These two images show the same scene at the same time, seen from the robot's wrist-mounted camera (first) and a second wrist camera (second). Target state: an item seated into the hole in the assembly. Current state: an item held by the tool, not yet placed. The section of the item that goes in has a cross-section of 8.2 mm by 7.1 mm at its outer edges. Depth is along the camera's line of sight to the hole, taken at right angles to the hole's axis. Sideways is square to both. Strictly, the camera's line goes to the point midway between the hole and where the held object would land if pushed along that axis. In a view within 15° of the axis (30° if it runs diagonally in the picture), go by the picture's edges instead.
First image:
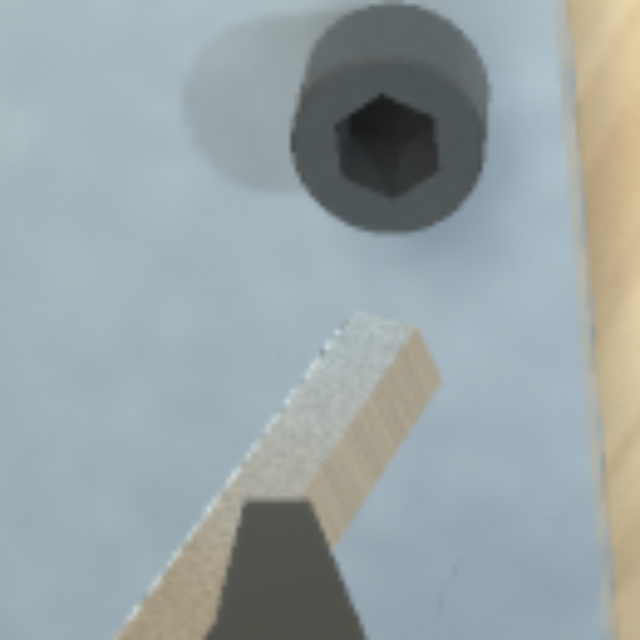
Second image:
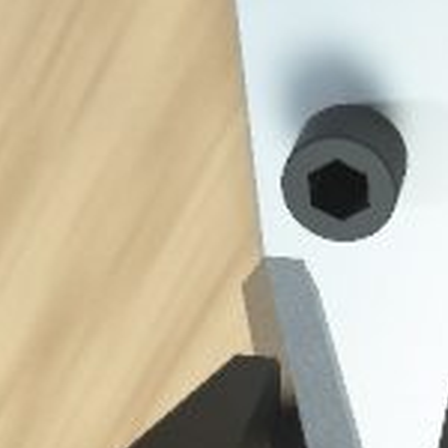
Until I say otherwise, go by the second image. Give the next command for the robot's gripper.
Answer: Swing the item's back end 14 degrees left and 8 degrees to the far side, pivoting on its tip. Roll it 19 degrees clockwise, as seen from its back end. Move the item 0.0021 m right and 0.0014 m to the far side. Then slide it straight in.
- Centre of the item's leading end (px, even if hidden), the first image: [385, 361]
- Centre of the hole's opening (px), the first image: [387, 147]
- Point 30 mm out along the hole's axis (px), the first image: [360, 331]
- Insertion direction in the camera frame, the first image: [0.00, -0.52, 0.85]
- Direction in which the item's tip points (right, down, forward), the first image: [0.28, -0.54, 0.80]
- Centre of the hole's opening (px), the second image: [338, 190]
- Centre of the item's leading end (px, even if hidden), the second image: [279, 285]
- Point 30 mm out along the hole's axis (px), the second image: [294, 302]
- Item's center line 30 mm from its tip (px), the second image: [311, 419]
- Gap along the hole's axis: 0.0303 m
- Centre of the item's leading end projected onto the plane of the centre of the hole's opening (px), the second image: [326, 174]
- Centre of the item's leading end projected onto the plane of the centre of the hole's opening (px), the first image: [409, 173]
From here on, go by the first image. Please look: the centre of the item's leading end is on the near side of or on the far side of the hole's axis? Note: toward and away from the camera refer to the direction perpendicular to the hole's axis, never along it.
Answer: Far side
